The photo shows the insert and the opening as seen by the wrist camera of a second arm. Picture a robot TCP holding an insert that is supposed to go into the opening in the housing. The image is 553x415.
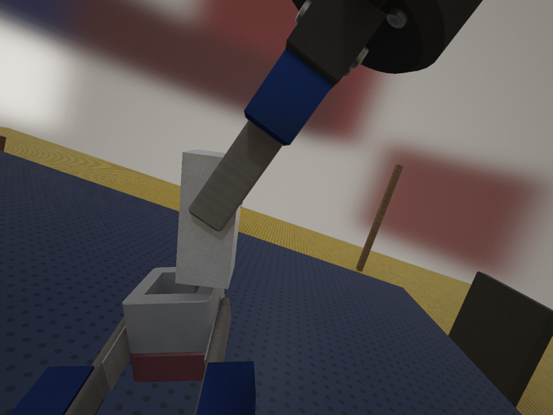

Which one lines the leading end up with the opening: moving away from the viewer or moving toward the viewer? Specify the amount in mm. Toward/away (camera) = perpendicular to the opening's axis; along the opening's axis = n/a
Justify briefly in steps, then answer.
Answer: Leading end at [207, 274], opening at [178, 282]
Gap along the axis ≈ 6.2 mm
Pushed straight in, it lands at [208, 290]
Its miss has a component of 12.9 px toward the viewer
Scale that way ≈ 1.2 px/mm
Offset = 12.9 / 1.2 = 10.8 mm
Answer: away, 10.8 mm
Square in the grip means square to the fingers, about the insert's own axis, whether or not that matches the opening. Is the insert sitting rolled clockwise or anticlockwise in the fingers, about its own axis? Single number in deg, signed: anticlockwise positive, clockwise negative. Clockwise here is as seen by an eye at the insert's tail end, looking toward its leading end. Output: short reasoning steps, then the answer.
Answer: Across its leading end, its midline runs from [182, 271] to [231, 276]
Square in the fingers, that would run from [182, 271] to [231, 276]
So it's rolled about 0°
Answer: 0
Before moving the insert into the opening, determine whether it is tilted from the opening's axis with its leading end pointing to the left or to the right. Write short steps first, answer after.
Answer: Leading end at [207, 274]
30 mm back along its center line: [214, 190]
If it were straight, that would be at [200, 189]
The difference has a component of 13.2 px to the right
At about 3.11 px/mm, that's 13.2 / 3.11 = 4.2 mm
Its tail end leans asin(4.2 / 30) = 8° that way, so its leading end points to the left
Answer: left
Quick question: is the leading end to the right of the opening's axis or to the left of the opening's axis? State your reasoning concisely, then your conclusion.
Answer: Leading end at [207, 274], opening at [178, 282]
Gap along the axis ≈ 6.2 mm
Pushed straight in, it lands at [208, 290]
Its miss has a component of 29.5 px to the right
Scale that way ≈ 2.84 px/mm
Offset = 29.5 / 2.84 = 10.4 mm
Answer: right
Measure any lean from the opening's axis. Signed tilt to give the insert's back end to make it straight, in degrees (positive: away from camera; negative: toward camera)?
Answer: +4°
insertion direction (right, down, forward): [0.03, 0.98, 0.21]
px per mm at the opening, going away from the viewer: 1.1
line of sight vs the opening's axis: 66 deg
